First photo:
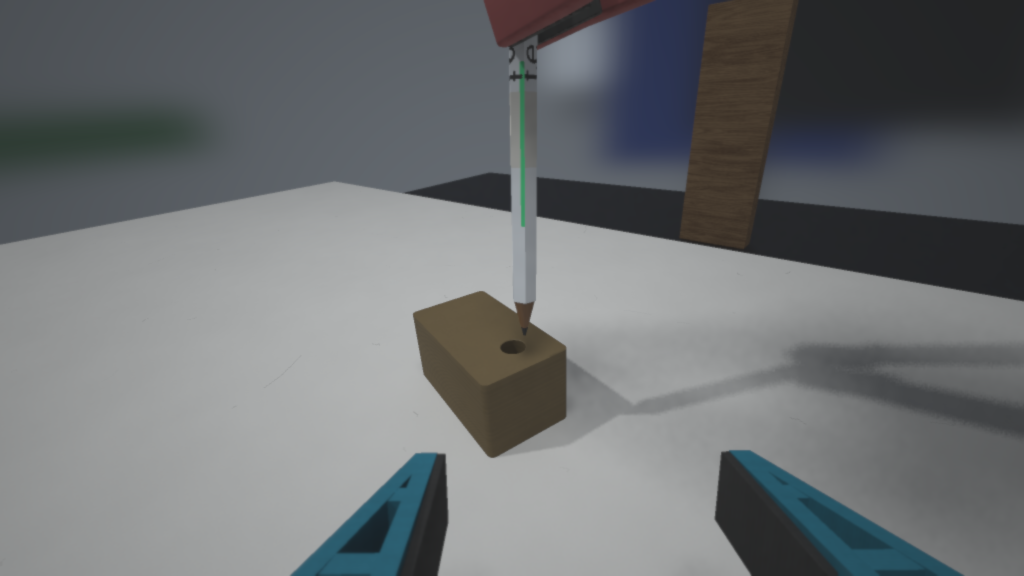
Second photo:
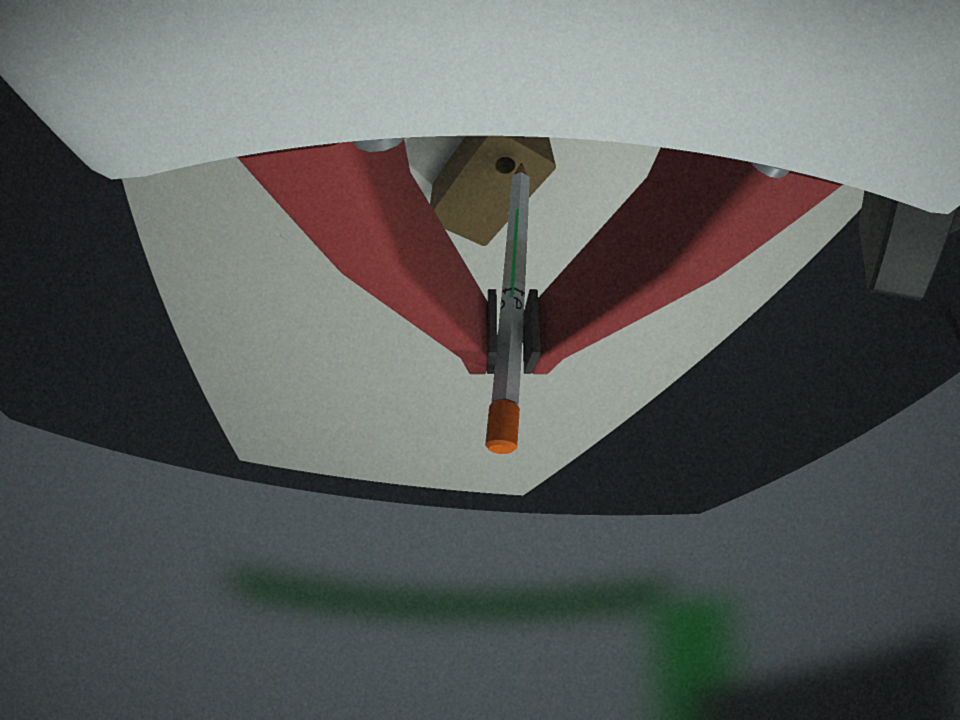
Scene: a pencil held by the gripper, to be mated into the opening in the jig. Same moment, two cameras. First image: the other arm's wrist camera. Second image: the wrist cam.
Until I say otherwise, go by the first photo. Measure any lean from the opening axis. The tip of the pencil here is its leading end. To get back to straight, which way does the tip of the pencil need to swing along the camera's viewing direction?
Away from the camera
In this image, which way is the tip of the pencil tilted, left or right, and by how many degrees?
Left, 2 degrees
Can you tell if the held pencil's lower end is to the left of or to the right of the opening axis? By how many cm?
0.4 cm right
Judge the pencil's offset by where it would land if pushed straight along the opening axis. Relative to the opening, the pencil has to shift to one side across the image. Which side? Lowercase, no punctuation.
left
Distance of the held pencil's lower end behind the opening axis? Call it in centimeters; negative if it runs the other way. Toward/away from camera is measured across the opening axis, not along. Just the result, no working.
-0.9
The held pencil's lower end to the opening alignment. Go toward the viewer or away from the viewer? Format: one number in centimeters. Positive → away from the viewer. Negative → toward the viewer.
0.9
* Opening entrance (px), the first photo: [513, 346]
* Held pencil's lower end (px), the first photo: [524, 335]
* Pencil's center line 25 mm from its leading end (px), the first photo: [524, 266]
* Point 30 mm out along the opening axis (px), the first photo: [508, 274]
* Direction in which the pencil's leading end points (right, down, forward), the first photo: [0.02, 0.94, 0.34]
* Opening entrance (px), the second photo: [505, 165]
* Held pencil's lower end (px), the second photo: [521, 163]
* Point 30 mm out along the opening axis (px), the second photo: [508, 202]
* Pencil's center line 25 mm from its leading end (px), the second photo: [519, 195]
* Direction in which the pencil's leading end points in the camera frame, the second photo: [0.10, -0.84, 0.53]
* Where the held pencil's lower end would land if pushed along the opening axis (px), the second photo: [519, 151]
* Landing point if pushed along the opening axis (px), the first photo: [525, 360]
